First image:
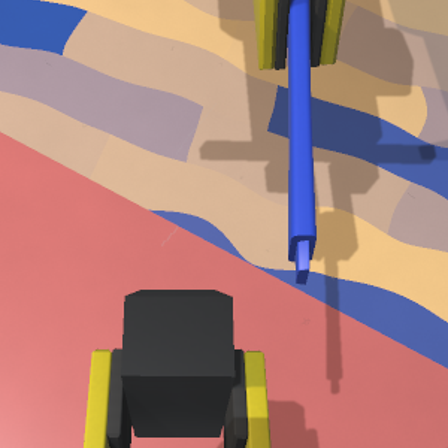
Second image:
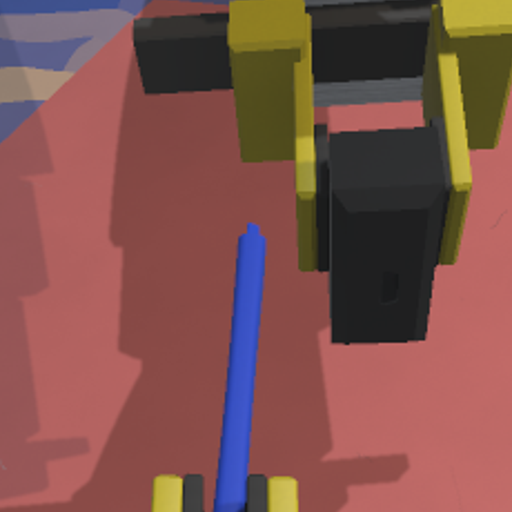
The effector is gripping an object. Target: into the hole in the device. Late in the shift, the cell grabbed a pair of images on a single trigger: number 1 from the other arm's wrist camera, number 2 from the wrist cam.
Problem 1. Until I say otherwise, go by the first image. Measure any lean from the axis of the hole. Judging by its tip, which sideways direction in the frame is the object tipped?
Left
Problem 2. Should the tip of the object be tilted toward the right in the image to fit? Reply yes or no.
yes
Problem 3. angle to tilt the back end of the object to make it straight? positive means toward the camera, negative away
-5°
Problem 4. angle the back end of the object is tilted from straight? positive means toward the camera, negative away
+5°
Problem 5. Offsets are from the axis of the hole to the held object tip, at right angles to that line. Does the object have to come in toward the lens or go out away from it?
out
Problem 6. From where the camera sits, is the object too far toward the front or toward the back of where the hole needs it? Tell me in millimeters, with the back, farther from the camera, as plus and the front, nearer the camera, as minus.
-13.5 mm
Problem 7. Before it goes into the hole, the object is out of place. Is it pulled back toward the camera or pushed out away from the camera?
Pulled back
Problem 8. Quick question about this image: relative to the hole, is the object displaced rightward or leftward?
It's displaced rightward.
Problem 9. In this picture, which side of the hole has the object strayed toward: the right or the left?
It has strayed toward the right.
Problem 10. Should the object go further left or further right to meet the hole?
left
